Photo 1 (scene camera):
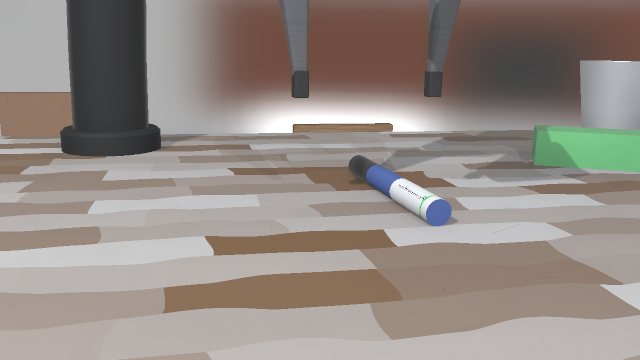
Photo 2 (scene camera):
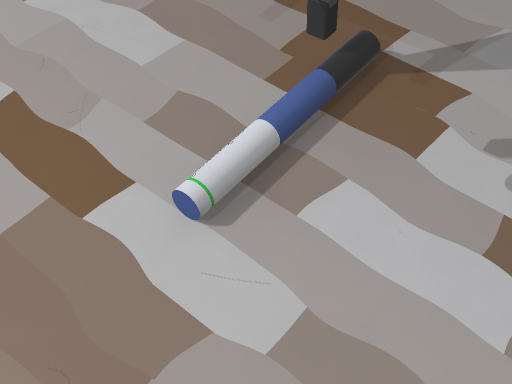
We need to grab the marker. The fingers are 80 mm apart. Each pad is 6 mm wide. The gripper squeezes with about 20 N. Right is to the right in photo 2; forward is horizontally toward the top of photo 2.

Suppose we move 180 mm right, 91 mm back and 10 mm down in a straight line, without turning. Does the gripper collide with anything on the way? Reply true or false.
false
